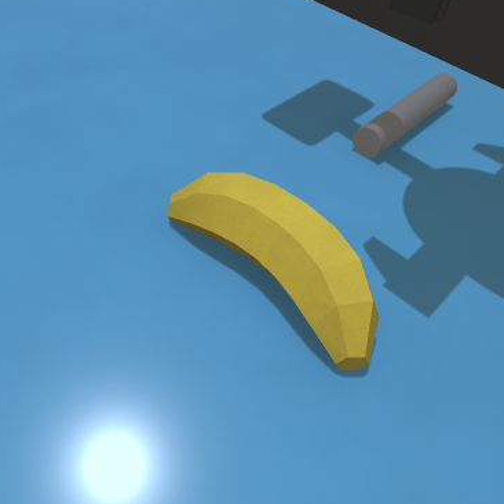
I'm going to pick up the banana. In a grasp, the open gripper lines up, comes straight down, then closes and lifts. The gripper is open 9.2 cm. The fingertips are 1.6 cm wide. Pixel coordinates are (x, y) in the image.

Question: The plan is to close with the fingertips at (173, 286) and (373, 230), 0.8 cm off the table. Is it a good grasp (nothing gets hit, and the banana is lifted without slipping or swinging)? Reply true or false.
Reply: true
